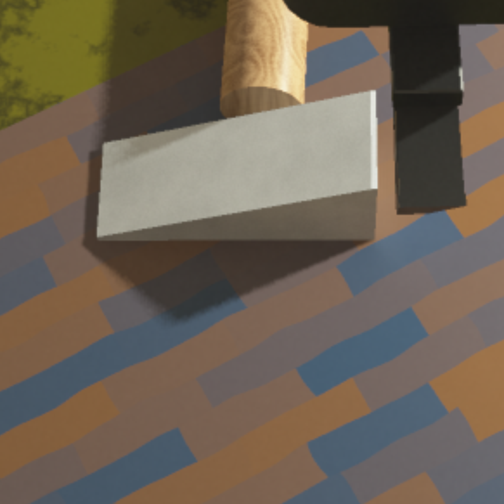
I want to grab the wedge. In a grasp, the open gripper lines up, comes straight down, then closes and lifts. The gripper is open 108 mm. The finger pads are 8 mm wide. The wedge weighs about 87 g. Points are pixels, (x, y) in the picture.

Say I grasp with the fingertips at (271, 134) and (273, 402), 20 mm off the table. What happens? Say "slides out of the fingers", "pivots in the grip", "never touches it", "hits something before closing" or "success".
hits something before closing
